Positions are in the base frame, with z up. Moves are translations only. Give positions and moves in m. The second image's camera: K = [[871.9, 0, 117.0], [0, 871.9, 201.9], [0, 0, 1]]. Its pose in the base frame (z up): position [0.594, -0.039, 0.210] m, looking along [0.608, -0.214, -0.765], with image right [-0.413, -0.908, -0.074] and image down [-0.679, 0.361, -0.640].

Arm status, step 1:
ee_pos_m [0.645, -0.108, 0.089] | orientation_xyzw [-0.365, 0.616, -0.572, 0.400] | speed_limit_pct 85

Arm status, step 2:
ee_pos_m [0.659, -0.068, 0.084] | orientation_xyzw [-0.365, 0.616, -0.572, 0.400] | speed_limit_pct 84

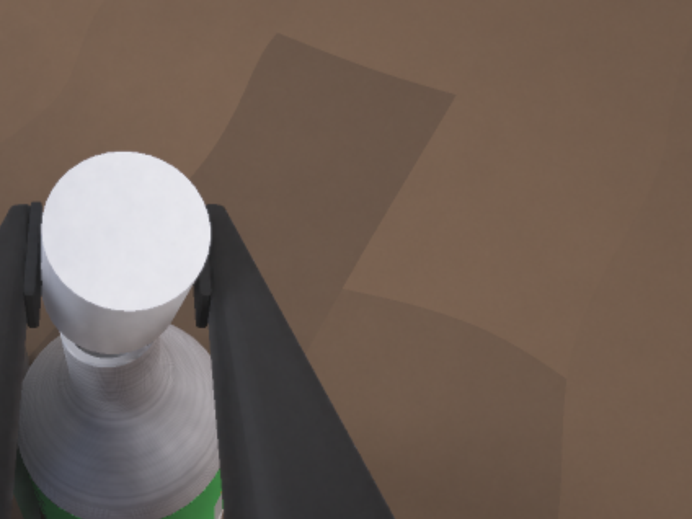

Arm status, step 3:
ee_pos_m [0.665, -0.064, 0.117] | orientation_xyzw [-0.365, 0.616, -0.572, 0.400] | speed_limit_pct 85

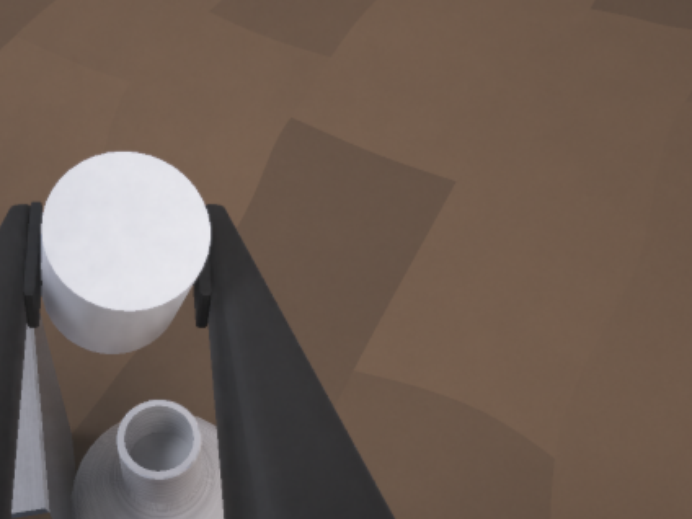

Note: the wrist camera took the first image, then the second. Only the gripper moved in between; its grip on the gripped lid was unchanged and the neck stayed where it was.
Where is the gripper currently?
[0.665, -0.064, 0.117]
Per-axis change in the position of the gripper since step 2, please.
[0.006, 0.004, 0.033]
